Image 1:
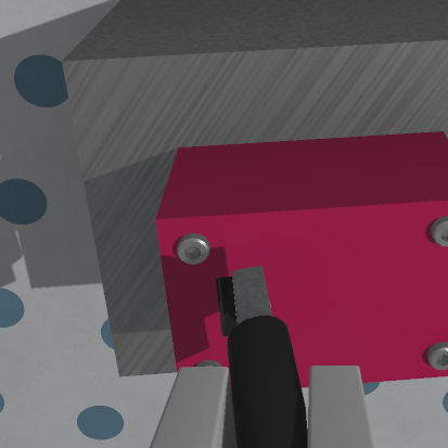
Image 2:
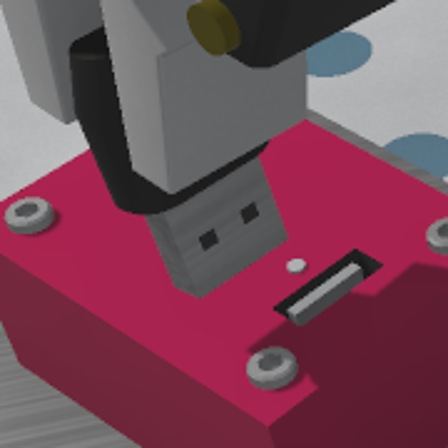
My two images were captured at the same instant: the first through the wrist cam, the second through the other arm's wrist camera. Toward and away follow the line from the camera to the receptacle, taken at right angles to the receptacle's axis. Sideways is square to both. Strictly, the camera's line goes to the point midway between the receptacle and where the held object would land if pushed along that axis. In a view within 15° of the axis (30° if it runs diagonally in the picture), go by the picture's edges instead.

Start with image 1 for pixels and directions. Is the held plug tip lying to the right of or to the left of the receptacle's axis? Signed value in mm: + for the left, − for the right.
-2.5

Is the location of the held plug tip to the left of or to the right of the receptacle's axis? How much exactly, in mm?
2.5 mm right
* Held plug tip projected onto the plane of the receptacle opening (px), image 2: (248, 314)
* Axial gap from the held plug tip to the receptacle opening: 7.6 mm
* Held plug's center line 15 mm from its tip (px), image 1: (263, 385)
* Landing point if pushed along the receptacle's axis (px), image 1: (251, 264)
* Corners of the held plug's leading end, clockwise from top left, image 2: (173, 288), (263, 228), (290, 239), (200, 300)
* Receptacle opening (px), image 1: (233, 306)
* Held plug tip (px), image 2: (232, 263)

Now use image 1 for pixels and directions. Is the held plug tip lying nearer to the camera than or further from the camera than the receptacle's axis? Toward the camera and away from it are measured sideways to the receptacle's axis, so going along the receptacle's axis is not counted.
Nearer

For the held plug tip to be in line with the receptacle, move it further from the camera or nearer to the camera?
Further
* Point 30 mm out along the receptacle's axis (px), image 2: (273, 69)
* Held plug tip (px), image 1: (249, 299)
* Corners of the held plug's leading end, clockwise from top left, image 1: (231, 269), (262, 264), (267, 327), (238, 333)
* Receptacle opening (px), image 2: (328, 286)

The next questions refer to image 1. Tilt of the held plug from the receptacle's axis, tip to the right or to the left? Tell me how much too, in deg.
8.9° left

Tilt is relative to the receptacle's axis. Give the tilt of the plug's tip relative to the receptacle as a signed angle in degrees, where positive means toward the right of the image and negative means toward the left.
-8.9°

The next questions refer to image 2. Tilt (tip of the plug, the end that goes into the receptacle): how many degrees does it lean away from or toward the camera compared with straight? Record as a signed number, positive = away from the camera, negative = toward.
-8.0°

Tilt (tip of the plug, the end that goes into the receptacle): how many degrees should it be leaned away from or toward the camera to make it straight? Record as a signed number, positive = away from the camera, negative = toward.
8.0°

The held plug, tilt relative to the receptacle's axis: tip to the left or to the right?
Right

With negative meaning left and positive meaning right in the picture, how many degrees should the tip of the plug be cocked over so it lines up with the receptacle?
-4.0°
